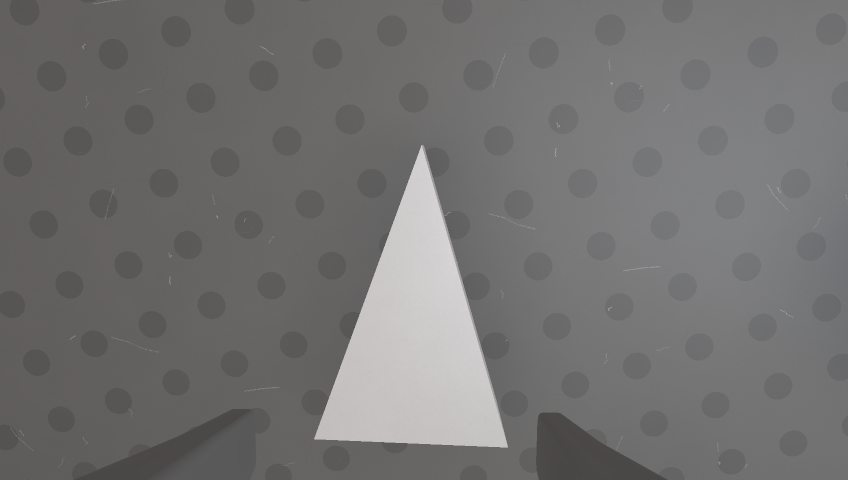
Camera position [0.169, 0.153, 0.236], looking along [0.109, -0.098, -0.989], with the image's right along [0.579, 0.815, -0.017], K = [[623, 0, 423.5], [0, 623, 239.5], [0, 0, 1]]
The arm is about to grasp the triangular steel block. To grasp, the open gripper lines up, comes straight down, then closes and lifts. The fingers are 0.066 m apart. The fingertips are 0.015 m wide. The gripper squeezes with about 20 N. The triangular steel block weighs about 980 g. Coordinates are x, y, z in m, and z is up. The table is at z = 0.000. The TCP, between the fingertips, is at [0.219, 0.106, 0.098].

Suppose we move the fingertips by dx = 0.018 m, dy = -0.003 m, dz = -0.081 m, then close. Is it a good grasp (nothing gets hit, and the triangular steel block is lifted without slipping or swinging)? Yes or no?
No

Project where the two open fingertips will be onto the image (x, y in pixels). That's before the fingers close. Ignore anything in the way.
[342, 379] and [522, 381]

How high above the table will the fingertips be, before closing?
0.018 m

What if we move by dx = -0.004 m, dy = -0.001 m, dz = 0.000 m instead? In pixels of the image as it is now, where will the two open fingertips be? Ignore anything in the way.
[244, 427] and [526, 431]

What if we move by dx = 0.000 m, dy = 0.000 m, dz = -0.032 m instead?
[287, 387] and [518, 389]

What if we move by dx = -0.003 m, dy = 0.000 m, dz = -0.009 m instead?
[258, 412] and [523, 415]

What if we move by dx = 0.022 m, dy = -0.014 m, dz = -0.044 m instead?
[303, 452] and [516, 454]
